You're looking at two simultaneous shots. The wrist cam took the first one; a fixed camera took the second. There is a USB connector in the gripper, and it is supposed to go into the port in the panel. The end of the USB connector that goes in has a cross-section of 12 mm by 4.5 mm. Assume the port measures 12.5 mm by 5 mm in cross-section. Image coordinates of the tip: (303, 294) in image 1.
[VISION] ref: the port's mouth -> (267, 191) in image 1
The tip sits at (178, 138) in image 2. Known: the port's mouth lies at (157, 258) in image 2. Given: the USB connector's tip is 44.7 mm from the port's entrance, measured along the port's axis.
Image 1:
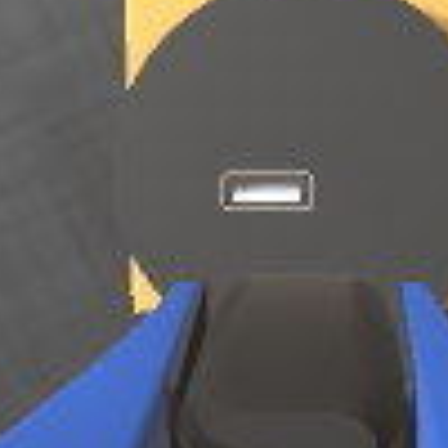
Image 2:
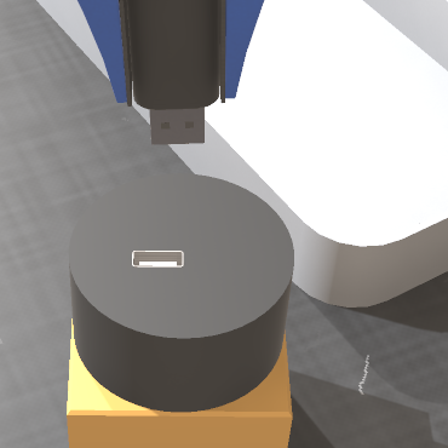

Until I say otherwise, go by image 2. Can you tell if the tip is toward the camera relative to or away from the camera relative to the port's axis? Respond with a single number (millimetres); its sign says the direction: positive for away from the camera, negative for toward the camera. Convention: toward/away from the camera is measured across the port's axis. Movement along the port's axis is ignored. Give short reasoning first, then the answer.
Tip at (178, 138), port at (157, 258)
Gap along the axis ≈ 44.7 mm
Pushed straight in, it lands at (173, 272)
Its miss has a component of 12.8 px toward the camera
Scale that way ≈ 2.9 px/mm
Offset = 12.8 / 2.9 = 4.4 mm
So: -4.4

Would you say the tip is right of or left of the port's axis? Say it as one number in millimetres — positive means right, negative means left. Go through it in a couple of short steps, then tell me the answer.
Tip at (178, 138), port at (157, 258)
Gap along the axis ≈ 44.7 mm
Pushed straight in, it lands at (173, 272)
Its miss has a component of 16.1 px right
Scale that way ≈ 3.93 px/mm
Offset = 16.1 / 3.93 = 4.1 mm
So: 4.1

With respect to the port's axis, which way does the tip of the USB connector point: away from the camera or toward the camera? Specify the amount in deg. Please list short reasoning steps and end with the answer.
If it were straight, the USB connector would be seen about 48° from end-on
It's seen about 49° from end-on
Its tail end leans 49 - 48 = 1° away from the camera, so its tip points toward the camera
So: 1° toward

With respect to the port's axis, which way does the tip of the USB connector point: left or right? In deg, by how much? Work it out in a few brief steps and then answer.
Tip at (178, 138)
30 mm back along its center line: (174, 27)
If it were straight, that would be at (181, 28)
The difference has a component of 7.6 px left
At about 4.84 px/mm, that's 7.6 / 4.84 = 1.6 mm
Its tail end leans asin(1.6 / 30) = 3° that way, so its tip points right
So: 3° right

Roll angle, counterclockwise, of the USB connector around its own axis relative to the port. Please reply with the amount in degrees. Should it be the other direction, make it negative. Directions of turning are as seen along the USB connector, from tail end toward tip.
0

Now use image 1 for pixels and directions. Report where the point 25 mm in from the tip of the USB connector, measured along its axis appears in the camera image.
(298, 354)

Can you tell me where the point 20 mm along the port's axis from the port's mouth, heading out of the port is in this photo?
(267, 216)

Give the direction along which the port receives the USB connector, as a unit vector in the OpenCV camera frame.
[-0.07, -0.16, 0.98]

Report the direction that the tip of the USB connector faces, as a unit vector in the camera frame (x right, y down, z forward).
[-0.02, -0.15, 0.99]

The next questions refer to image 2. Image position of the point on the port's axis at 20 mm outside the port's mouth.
(158, 202)

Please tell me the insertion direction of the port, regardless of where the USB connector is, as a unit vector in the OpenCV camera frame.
[0.01, 0.64, 0.77]

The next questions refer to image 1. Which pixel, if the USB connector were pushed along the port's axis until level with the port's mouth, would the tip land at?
(294, 221)
